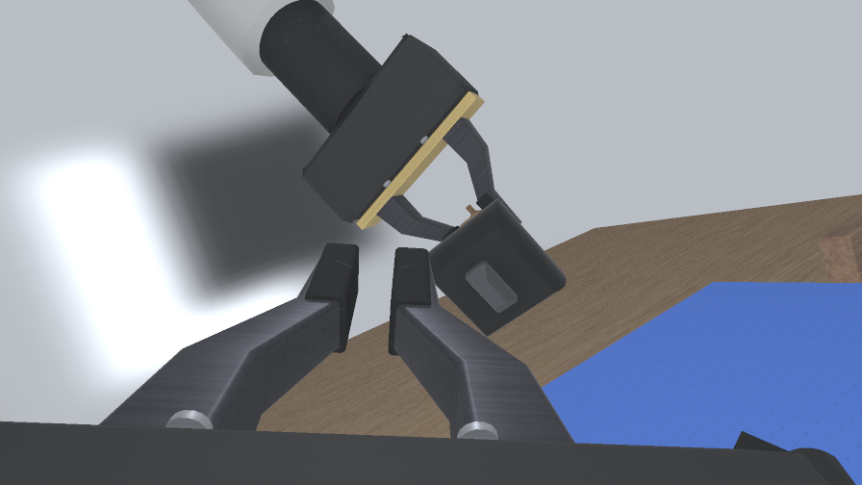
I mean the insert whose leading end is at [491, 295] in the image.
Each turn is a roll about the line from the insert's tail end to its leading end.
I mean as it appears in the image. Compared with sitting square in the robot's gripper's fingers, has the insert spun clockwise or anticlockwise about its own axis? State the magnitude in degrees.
7° clockwise
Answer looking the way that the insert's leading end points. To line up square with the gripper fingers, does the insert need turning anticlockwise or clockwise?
Clockwise
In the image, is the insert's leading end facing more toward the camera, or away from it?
Toward
